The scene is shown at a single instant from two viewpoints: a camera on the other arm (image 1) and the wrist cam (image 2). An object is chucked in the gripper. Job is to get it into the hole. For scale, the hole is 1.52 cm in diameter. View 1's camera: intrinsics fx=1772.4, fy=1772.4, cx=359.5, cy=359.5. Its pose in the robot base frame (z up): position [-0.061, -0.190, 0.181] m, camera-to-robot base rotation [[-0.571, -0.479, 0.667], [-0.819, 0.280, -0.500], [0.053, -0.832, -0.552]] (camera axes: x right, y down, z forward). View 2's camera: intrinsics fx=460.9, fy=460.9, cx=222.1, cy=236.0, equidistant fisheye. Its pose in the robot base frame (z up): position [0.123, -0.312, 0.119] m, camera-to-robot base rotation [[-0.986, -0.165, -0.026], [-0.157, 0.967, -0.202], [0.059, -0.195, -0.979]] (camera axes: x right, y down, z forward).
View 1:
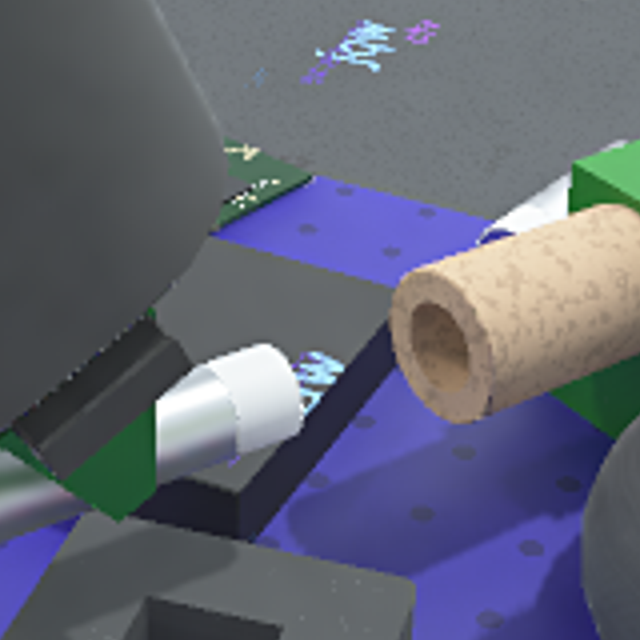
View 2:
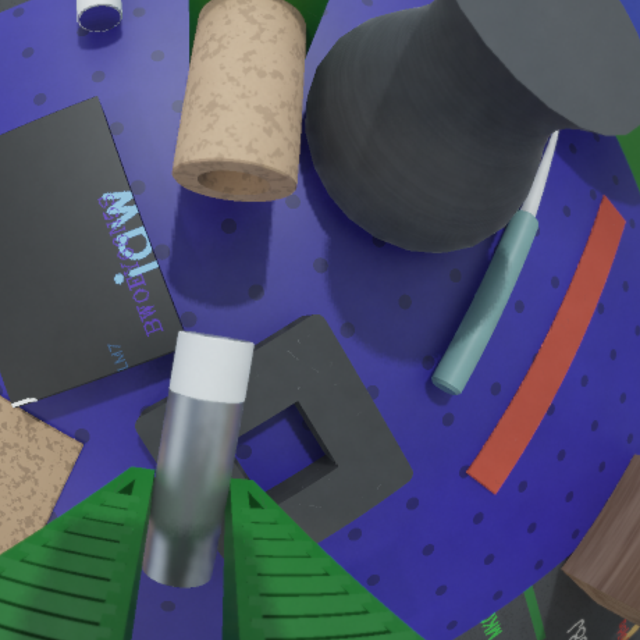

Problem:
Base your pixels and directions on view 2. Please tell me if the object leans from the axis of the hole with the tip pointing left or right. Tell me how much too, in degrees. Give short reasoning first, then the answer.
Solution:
Tip at (216, 336)
50 mm back along its center line: (176, 570)
If it were straight, that would be at (187, 573)
The difference has a component of 11.6 px left
At about 5.0 px/mm, that's 11.6 / 5.0 = 2.3 mm
Its tail end leans asin(2.3 / 50) = 3° that way, so its tip points right
=> Right, 3°

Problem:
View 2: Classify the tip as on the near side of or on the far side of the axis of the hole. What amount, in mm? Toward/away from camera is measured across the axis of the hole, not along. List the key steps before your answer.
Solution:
View 2: tip at (216, 336), hole at (233, 183)
View 1: tip at (279, 389), hole at (439, 347)
Let g be the gap along the axis, d the offset away from view 2's camera, and s the offset to the right in view 2
s ≈ 0.2 mm
In view 2 it looks 28.4 mm out along the axis: 0.95 g + 0.31 d = 28.4
In view 1 it looks -2.7 mm across the axis (down is positive): 0.78 d + 0.62 s = -2.7
Solving: g = 31.1 mm, d = -3.6 mm
=> Near side, 3.6 mm
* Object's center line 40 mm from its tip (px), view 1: (32, 476)
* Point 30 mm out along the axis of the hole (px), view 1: (284, 407)
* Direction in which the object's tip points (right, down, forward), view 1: [0.82, -0.29, 0.49]
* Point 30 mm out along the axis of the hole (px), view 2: (216, 330)
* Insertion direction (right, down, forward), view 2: [0.12, -0.97, 0.20]
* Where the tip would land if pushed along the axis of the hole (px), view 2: (235, 178)
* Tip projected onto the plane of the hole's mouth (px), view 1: (441, 328)

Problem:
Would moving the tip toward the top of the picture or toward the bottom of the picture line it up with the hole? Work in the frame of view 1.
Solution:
Down
